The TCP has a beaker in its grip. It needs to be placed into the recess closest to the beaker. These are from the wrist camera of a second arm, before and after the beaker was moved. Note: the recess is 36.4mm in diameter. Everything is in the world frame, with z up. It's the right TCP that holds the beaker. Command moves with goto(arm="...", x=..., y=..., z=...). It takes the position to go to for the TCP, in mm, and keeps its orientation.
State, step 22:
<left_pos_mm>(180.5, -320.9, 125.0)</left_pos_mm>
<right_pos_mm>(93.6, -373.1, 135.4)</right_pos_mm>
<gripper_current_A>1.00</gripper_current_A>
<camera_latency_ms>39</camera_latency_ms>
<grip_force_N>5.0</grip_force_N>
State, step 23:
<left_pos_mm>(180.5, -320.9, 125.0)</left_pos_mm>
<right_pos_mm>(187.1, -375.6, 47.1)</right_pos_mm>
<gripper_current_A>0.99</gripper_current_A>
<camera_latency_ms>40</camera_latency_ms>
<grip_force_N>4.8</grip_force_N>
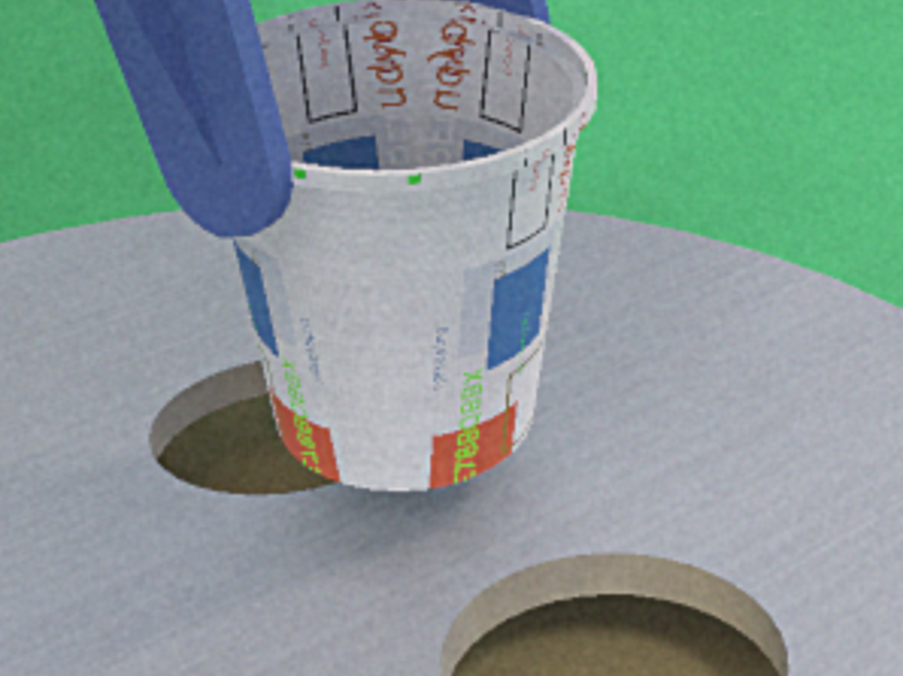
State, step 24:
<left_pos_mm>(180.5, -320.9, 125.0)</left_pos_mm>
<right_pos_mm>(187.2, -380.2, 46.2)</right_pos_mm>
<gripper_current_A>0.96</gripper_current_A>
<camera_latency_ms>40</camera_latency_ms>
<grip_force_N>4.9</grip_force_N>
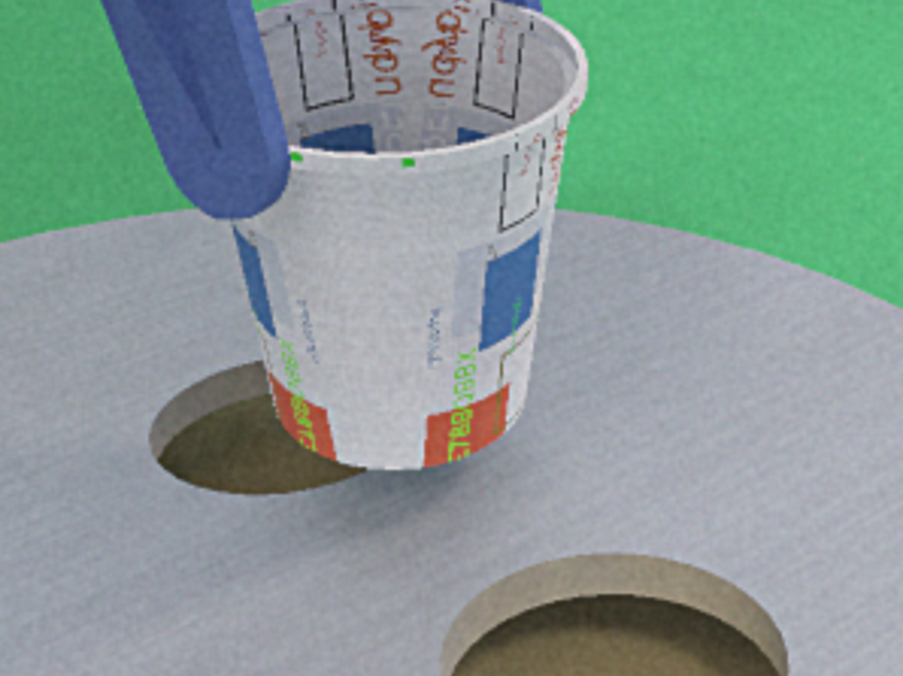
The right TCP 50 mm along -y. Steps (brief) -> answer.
Now at (187.2, -380.2, 46.2)
Move by (0.0, -50.0, 0.0)
x: 187.2 + 0.0 = 187.2
y: -380.2 - 50.0 = -430.2
z: 46.2 + 0.0 = 46.2
So: goto(arm="right", x=187.2, y=-430.2, z=46.2)
